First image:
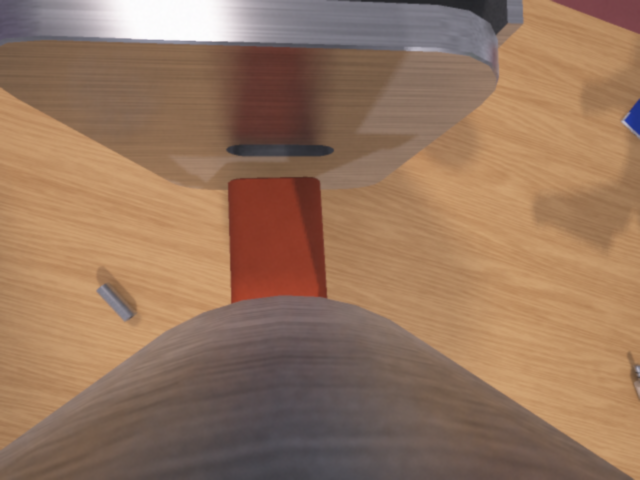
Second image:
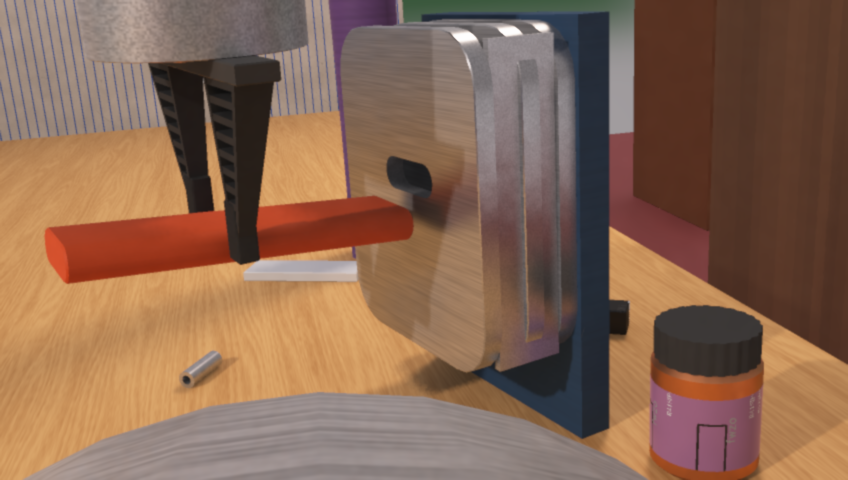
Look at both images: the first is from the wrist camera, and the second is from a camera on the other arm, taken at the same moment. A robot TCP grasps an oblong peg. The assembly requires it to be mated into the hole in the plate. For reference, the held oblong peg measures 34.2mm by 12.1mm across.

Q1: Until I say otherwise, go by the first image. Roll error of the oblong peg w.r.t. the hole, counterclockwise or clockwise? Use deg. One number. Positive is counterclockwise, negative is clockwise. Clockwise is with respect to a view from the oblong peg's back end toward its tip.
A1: -2.0

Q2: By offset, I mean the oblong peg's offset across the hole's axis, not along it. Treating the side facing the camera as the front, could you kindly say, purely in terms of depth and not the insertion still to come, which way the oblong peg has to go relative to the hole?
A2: Toward the front

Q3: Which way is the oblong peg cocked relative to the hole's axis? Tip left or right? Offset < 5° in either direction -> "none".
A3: none

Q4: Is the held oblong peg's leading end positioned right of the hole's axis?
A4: no

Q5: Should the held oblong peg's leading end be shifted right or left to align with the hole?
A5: right

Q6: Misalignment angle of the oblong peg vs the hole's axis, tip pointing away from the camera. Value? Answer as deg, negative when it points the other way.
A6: 5.2

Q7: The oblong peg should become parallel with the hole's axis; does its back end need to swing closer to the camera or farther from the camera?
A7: farther

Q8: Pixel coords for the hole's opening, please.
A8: (281, 151)

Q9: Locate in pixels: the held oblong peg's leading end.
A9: (274, 181)

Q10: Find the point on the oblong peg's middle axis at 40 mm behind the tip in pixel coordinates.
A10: (279, 289)

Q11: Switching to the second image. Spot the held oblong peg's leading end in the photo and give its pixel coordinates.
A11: (391, 216)

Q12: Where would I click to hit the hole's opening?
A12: (408, 176)

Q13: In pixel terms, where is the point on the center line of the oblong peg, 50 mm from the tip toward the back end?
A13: (269, 230)

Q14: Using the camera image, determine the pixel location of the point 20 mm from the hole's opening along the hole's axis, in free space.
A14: (361, 185)

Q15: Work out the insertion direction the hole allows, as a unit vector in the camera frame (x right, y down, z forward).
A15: [0.86, -0.19, 0.48]

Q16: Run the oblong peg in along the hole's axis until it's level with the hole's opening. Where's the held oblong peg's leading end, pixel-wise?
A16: (407, 213)

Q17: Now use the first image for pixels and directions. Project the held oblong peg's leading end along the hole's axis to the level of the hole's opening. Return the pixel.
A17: (274, 163)

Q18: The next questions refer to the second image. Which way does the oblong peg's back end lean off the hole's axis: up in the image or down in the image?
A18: up

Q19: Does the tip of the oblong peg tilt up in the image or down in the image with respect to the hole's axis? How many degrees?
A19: down, 4.5°
